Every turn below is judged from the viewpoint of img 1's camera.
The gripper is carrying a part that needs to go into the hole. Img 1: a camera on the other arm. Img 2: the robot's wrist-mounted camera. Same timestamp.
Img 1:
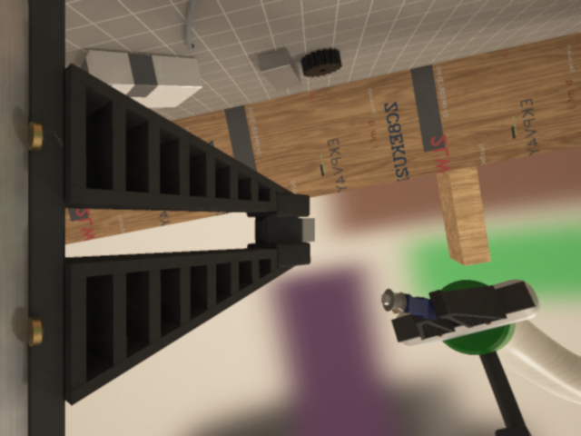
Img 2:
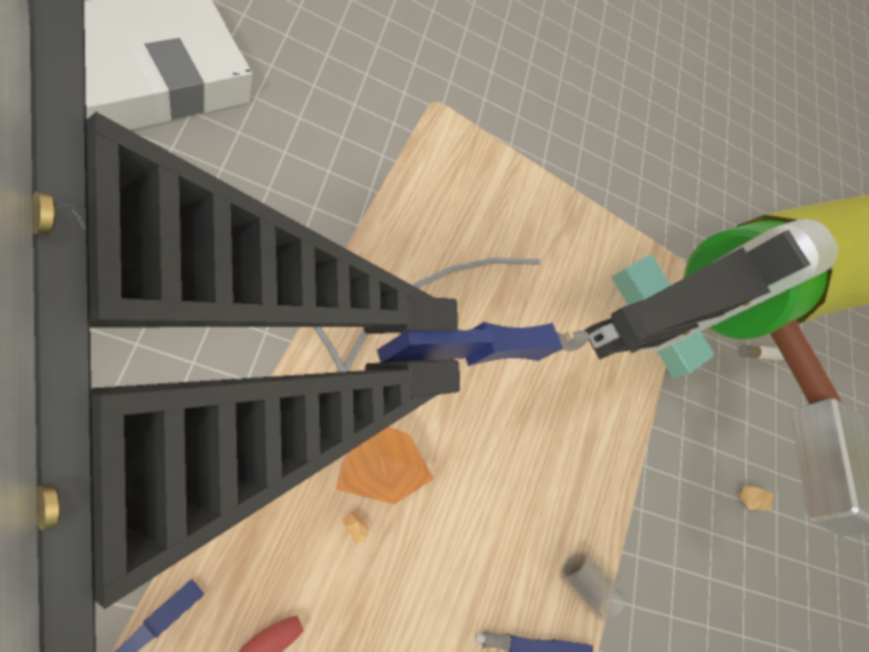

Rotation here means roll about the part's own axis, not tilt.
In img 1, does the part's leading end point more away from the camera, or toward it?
toward
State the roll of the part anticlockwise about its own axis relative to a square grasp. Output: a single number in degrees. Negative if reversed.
-22
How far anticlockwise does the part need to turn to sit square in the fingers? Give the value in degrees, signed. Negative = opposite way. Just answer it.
22
